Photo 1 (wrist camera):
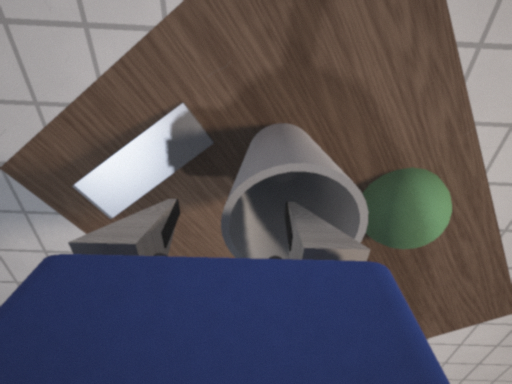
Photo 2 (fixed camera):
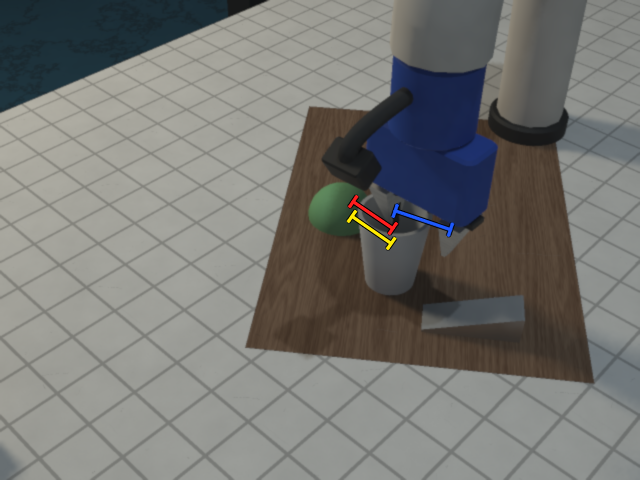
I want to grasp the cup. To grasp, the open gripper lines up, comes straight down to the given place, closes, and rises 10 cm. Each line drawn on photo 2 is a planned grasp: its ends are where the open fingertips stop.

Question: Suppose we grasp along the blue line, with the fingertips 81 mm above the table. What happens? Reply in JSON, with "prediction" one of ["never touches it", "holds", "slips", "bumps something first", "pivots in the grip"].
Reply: {"prediction": "never touches it"}
